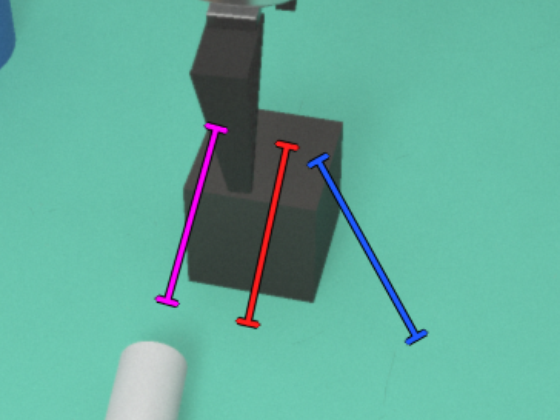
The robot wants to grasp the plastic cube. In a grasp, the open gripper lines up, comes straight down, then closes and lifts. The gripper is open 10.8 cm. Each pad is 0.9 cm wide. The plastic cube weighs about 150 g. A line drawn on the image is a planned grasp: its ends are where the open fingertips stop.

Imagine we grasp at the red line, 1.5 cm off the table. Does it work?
Yes
